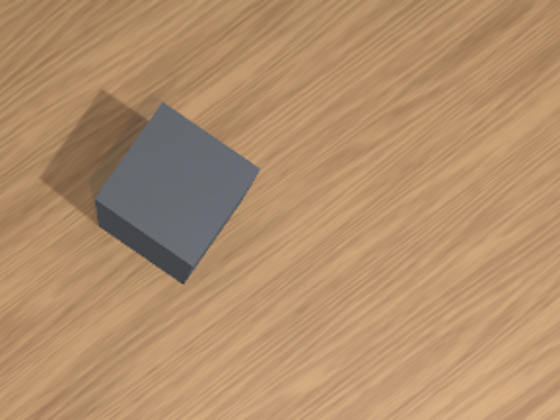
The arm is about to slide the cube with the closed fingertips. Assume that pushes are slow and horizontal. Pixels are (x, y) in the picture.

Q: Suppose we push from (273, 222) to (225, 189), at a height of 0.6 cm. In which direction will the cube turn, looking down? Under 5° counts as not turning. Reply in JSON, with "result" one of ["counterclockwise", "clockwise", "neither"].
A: {"result": "counterclockwise"}
